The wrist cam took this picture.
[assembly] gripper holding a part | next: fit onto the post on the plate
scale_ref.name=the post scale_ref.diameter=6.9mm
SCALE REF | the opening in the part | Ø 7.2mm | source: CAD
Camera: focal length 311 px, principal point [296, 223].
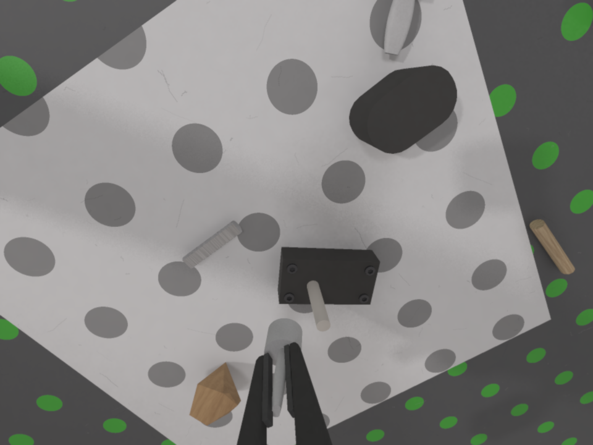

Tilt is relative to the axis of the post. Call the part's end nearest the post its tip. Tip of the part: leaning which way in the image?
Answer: Right

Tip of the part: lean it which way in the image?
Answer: Left

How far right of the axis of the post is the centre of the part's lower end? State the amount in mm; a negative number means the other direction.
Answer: -18.4

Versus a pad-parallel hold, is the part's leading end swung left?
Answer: no
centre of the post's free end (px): [323, 325]
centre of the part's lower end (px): [285, 331]
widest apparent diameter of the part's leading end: 34 px
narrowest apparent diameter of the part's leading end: 26 px
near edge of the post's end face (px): [322, 320]
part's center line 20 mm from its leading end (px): [281, 366]
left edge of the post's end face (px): [316, 327]
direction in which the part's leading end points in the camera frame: [0.05, -0.40, 0.91]
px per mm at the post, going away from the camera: 1.6
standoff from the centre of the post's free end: 1.4 mm
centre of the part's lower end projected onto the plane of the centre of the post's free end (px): [285, 329]
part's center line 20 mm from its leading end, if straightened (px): [288, 365]
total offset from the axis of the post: 18.6 mm
